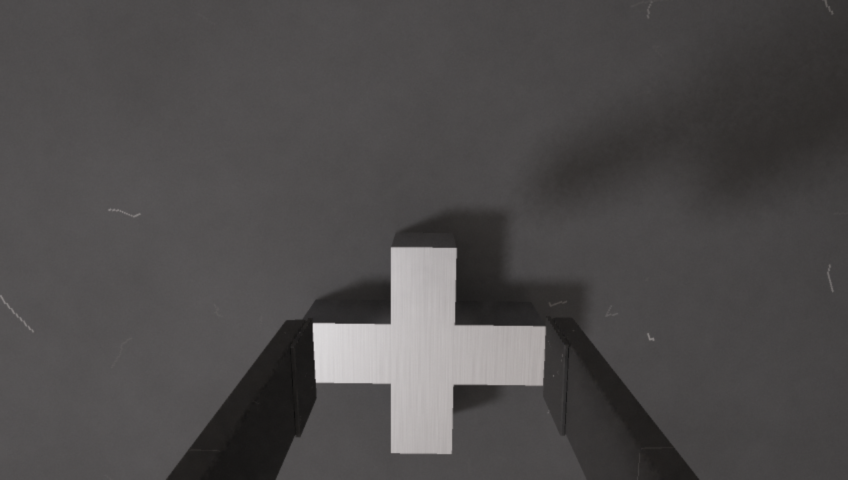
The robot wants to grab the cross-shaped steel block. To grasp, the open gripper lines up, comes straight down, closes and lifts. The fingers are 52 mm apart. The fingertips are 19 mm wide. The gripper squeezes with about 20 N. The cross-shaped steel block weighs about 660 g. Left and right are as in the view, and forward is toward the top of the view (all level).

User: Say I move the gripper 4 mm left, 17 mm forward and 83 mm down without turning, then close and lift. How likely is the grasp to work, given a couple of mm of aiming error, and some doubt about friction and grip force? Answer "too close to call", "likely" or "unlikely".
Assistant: too close to call
